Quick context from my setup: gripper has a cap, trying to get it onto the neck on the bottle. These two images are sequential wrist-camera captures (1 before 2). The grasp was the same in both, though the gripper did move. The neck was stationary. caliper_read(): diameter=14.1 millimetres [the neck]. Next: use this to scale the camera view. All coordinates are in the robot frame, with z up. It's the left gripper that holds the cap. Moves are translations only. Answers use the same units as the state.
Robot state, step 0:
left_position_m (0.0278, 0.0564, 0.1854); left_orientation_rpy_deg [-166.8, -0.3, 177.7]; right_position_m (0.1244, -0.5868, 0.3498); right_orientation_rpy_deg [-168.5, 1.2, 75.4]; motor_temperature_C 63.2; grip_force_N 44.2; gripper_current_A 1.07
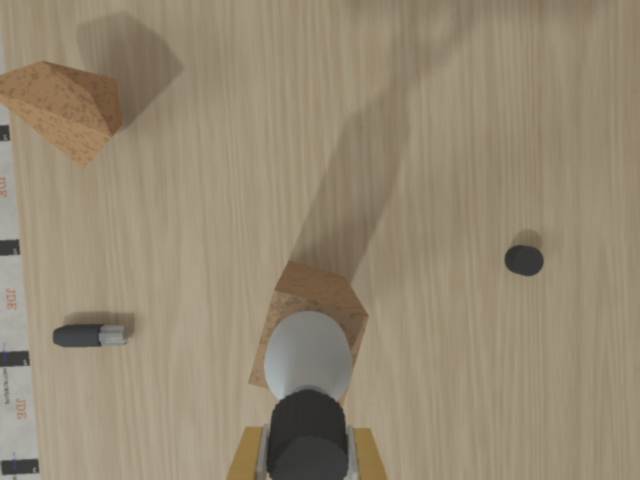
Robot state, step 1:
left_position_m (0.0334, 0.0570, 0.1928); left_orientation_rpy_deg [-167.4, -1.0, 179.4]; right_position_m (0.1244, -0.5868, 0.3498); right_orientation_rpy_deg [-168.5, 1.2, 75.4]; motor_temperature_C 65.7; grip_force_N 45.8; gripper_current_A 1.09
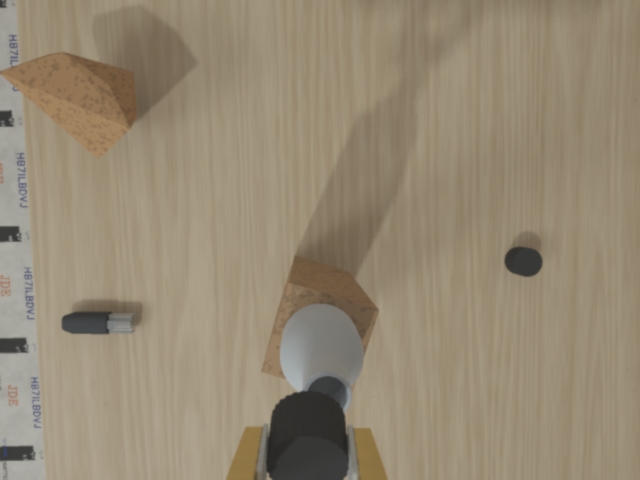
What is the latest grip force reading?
45.8 N
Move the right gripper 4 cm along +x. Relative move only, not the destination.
(0.0400, 0.0000, 0.0000)
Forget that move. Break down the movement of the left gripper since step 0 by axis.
(0.0056, 0.0006, 0.0074)
